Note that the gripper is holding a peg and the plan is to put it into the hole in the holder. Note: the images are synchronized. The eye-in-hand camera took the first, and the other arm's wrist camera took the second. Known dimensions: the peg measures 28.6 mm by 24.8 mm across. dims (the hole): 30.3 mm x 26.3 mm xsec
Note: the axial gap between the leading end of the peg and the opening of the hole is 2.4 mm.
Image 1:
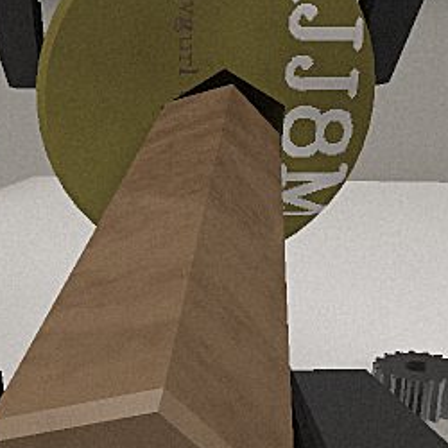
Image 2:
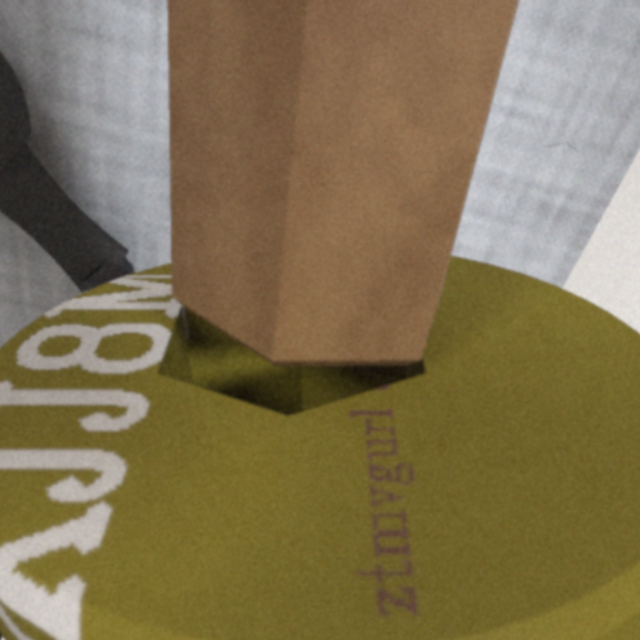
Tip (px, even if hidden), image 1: [214, 150]
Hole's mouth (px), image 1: [222, 142]
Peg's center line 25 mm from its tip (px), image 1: [206, 184]
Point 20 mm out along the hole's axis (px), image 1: [231, 167]
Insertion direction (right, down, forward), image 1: [-0.02, -0.51, 0.86]
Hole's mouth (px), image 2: [294, 337]
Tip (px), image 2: [311, 310]
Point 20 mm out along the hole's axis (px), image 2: [285, 113]
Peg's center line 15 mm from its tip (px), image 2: [333, 147]
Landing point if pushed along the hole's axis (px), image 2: [312, 332]
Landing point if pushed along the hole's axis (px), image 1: [213, 147]
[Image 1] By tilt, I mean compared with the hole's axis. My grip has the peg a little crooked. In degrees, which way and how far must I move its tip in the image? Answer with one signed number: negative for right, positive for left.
8.4°
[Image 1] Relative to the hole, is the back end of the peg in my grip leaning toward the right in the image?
No
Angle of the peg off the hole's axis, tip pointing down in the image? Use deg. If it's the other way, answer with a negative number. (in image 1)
-0.2
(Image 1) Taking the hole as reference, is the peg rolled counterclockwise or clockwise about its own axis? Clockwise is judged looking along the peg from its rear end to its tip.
Clockwise
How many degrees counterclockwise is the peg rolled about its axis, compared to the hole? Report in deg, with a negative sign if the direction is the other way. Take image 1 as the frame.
-13.8
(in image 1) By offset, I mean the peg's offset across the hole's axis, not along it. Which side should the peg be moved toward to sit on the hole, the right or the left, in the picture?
right
